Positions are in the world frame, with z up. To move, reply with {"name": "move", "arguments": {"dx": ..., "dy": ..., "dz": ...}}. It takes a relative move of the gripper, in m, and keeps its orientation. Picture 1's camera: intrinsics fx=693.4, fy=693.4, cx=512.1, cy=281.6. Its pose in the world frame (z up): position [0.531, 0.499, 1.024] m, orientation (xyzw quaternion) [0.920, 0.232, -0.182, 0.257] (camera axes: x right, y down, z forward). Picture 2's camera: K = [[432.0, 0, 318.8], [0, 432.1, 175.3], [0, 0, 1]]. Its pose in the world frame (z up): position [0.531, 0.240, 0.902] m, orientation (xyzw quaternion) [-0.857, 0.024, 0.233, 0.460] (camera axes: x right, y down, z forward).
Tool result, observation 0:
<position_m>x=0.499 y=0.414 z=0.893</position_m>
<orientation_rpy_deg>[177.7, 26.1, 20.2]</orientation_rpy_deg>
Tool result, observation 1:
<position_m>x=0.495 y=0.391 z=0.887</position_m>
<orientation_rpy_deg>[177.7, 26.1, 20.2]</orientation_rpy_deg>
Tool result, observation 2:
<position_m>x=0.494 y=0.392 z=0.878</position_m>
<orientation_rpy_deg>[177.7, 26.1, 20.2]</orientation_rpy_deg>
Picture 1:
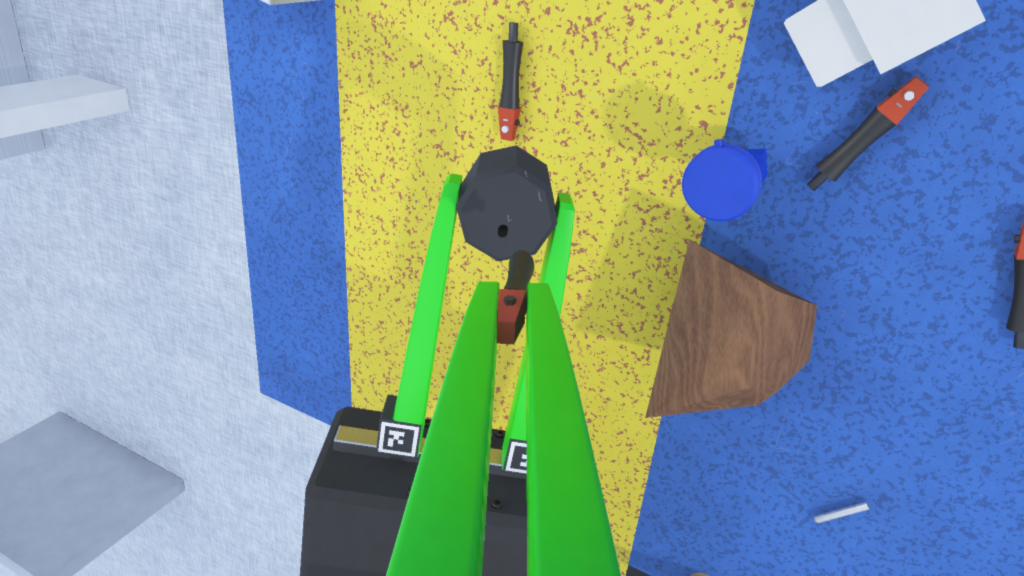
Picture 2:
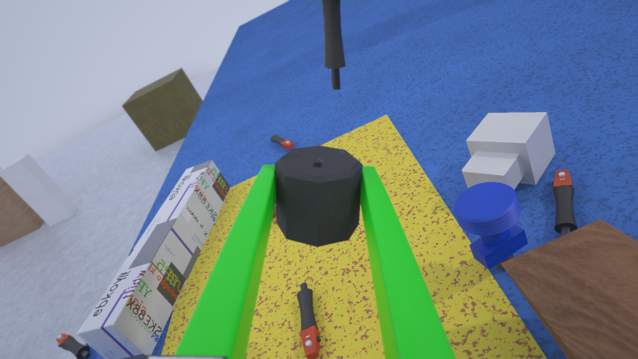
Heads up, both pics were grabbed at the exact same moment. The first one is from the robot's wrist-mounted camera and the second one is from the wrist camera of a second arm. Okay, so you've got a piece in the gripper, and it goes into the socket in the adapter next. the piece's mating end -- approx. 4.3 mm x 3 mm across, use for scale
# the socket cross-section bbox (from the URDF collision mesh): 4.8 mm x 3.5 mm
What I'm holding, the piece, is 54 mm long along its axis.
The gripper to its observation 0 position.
{"name": "move", "arguments": {"dx": 0.005, "dy": 0.022, "dz": 0.015}}
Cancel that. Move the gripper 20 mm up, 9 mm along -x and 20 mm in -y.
{"name": "move", "arguments": {"dx": -0.009, "dy": -0.020, "dz": 0.020}}
